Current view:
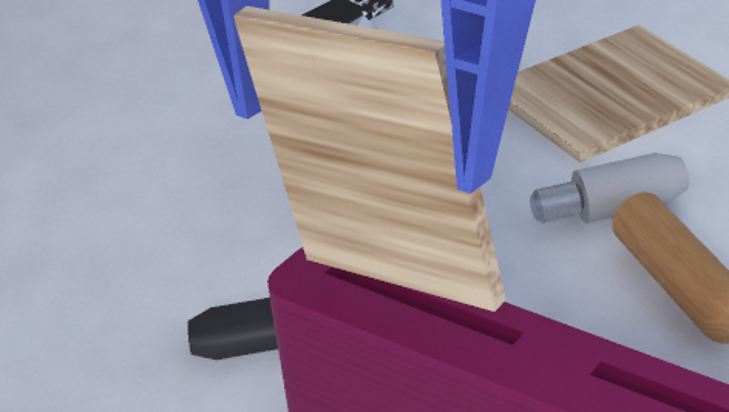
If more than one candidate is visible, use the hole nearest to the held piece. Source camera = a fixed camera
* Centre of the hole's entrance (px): (421, 302)
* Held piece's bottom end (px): (403, 279)
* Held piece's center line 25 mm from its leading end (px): (378, 184)
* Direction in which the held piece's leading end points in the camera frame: [0.14, 0.85, 0.51]
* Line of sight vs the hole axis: 51°
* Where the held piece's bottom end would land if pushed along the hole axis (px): (407, 319)
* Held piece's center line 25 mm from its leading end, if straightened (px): (393, 183)
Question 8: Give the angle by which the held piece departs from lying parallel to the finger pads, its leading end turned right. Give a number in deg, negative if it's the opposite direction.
6
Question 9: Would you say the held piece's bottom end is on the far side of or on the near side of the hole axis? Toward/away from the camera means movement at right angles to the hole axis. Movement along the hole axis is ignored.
Near side
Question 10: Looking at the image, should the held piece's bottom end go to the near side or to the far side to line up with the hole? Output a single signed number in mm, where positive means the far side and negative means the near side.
5
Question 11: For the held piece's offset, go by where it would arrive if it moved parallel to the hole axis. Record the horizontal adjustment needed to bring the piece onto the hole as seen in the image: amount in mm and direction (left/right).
3 mm right
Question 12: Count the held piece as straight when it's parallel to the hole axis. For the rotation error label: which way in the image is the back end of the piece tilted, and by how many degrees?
Left, 7°
